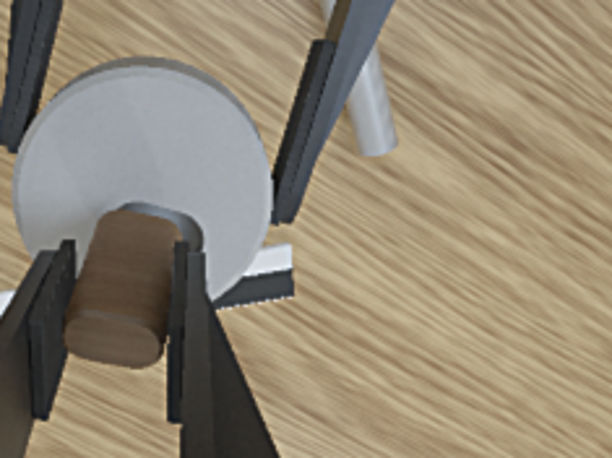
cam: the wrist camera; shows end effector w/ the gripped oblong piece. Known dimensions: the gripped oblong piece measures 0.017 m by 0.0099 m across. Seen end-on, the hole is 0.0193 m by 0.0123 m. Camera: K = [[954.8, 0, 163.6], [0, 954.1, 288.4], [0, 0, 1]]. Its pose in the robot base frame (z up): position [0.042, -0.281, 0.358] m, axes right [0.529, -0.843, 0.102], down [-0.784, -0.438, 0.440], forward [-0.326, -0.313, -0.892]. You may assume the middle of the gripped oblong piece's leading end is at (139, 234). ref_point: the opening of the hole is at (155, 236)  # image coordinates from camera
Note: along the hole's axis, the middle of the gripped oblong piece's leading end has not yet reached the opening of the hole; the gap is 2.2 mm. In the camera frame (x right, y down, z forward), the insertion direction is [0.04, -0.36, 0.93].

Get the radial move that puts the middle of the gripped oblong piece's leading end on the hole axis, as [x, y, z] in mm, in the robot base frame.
[0.7, -3.1, 0.5]
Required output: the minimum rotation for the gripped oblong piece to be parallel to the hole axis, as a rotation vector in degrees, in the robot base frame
[-2, 9, -1]
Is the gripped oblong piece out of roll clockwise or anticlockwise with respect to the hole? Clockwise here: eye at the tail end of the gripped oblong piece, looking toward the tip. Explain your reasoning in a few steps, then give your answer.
Across its tip, its midline runs from (100, 227) to (177, 241)
Matched to the hole, that would run from (101, 223) to (176, 244)
So it's rolled about 6° anticlockwise
Answer: Anticlockwise
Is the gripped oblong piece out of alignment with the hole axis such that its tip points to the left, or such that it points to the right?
Right
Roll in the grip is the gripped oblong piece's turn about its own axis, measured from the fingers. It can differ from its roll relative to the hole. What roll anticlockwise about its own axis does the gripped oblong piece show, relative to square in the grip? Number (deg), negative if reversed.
-9
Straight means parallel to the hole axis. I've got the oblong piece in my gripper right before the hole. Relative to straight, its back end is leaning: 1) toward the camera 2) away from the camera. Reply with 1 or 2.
2
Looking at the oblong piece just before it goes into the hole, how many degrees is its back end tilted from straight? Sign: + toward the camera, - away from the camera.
-9°
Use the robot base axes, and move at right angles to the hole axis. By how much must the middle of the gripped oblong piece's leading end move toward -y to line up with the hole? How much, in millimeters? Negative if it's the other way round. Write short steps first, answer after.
Move to the right ≈ 3.2 mm, along [0.38, -0.91, 0.15]
Move away from the viewer ≈ 0.6 mm, along [-0.92, -0.38, 0.06]
y: 3.2 × -0.91 + 0.6 × -0.38 = -3.1 mm
Answer: 3.1
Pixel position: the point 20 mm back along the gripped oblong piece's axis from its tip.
(126, 285)
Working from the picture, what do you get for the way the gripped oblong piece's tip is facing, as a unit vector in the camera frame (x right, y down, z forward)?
[0.09, -0.49, 0.86]
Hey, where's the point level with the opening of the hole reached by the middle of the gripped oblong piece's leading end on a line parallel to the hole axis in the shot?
(139, 230)
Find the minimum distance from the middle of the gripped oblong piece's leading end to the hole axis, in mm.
3.3
